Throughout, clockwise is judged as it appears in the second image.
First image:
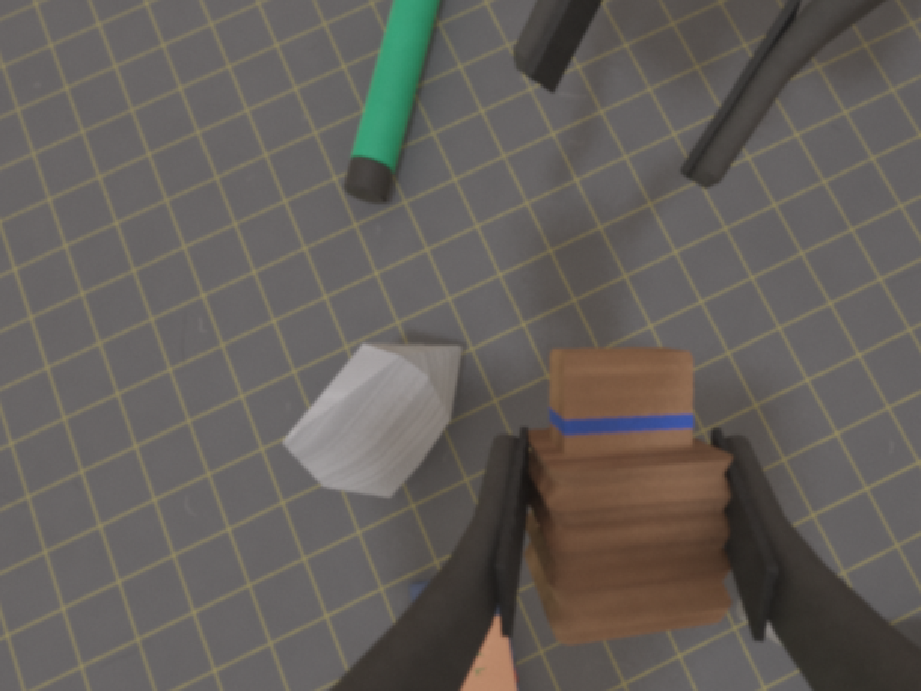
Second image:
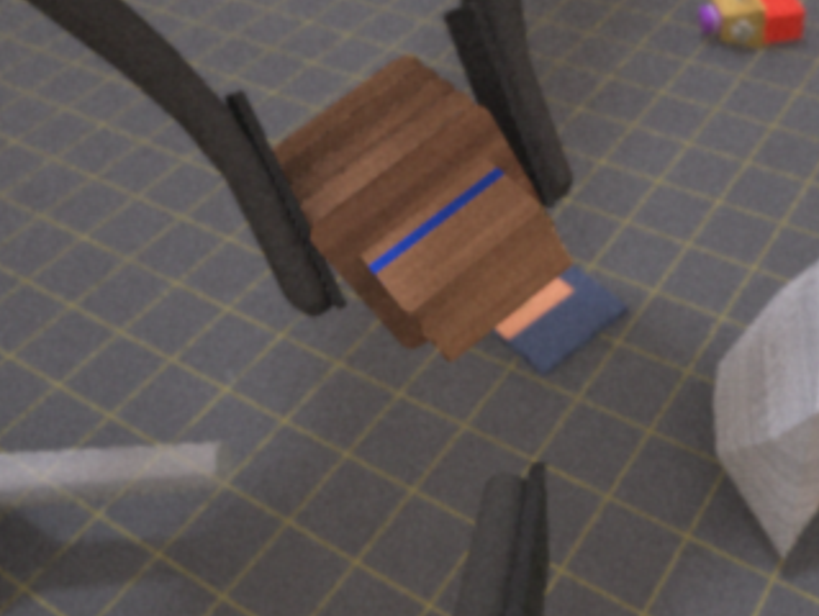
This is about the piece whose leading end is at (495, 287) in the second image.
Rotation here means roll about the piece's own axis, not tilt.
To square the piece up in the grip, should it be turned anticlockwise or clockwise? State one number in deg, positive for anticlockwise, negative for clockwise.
-15
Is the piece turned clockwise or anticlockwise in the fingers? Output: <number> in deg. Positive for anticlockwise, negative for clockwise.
15
